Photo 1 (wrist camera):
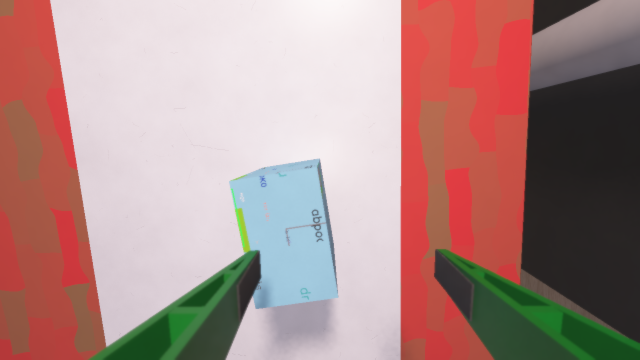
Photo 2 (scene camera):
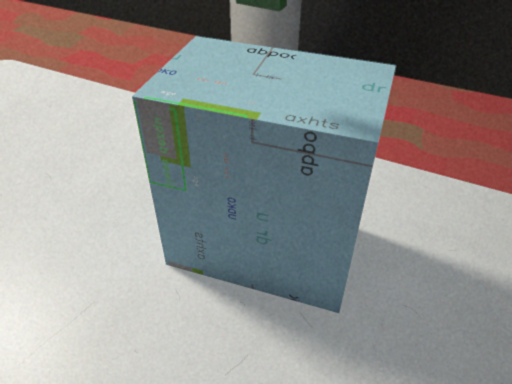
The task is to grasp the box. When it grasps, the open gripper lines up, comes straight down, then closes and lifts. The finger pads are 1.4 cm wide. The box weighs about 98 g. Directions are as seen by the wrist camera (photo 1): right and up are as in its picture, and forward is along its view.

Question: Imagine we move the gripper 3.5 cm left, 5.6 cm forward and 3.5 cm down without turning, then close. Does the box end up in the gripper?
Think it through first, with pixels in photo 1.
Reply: Open fingertips: (228, 288) and (351, 288)
Their height above the table: 7.0 cm
Way in: clear.
The fingers overlap it by 2.0 cm from their tips.
Width at the pads: 5.2 cm
Once gripped, the pads press on it head-on.
Weight: about 98 g
Center of mass: (293, 220), 4.0 cm horizontally from the middle of where it's gripped
The pads can hold that.
Answer: Yes.
